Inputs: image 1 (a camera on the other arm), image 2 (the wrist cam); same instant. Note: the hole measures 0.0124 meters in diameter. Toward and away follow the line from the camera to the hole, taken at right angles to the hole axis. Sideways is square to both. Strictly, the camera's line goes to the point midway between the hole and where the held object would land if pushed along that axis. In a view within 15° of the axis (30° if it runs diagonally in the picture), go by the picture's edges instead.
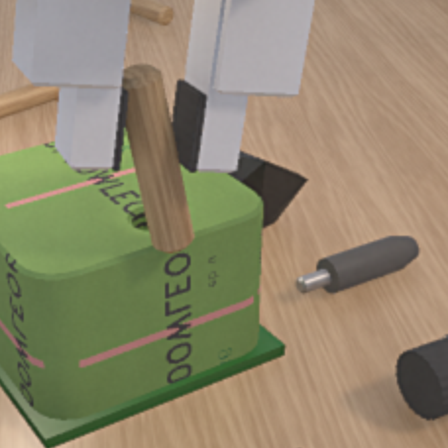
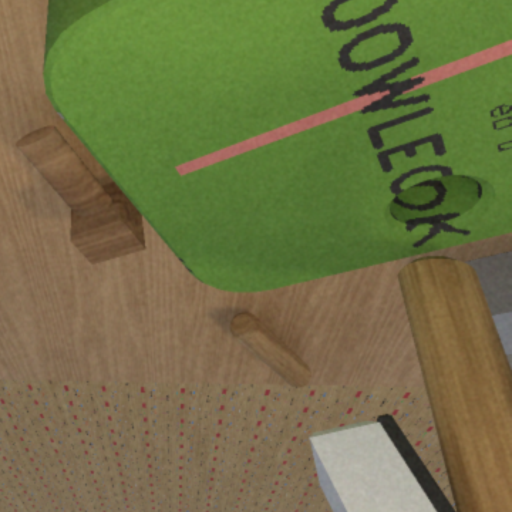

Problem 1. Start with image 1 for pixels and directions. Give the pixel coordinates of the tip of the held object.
[174, 244]

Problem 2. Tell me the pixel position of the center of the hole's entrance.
[154, 217]

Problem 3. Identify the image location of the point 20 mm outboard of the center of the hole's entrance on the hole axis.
[152, 149]

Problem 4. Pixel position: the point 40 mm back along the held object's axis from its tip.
[143, 103]

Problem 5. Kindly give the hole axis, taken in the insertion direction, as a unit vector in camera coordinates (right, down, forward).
[0.04, 0.86, 0.51]

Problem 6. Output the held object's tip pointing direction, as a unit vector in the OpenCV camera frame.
[0.21, 0.81, 0.54]

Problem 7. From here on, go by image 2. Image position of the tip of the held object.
[433, 267]

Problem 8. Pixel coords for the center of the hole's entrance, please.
[438, 206]

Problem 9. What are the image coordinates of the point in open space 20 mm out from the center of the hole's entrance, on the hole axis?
[509, 320]

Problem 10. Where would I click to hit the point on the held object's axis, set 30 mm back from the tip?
[488, 448]

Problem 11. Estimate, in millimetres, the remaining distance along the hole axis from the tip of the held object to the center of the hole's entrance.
0.8 mm

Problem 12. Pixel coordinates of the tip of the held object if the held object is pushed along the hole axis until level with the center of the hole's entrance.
[431, 263]

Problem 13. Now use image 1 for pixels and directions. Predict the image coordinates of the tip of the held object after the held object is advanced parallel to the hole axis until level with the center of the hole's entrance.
[174, 247]

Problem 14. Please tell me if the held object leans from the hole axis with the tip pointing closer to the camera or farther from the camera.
farther

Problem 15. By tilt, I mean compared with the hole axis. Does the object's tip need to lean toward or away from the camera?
It needs to lean toward the camera.

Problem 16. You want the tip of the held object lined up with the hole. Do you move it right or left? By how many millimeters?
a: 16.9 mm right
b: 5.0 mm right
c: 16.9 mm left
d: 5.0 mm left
d

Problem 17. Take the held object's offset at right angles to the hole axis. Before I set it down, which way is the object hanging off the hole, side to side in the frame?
Right

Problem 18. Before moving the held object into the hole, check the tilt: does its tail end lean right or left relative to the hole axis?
left

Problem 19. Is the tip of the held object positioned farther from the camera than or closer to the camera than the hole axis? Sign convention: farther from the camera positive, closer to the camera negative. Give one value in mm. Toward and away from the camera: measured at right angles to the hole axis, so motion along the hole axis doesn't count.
-15.6

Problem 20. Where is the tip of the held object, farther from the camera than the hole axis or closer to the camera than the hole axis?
closer

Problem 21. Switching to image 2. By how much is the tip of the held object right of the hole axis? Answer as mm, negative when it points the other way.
-5.0
